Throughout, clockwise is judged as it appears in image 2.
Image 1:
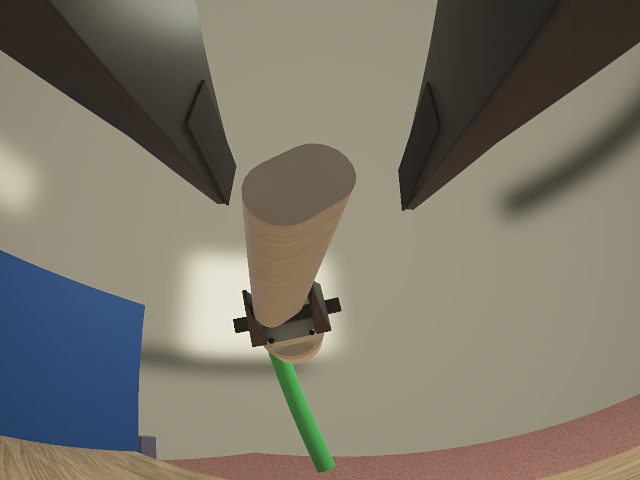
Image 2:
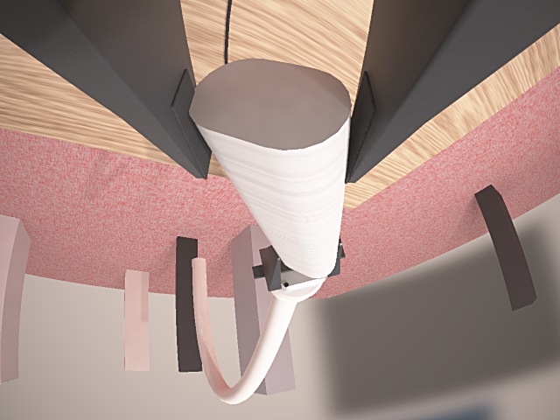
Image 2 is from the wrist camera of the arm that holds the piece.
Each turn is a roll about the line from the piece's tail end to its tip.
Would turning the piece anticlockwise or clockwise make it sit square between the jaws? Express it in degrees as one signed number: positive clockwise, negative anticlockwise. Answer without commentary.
-25
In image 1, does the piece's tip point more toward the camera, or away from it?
toward
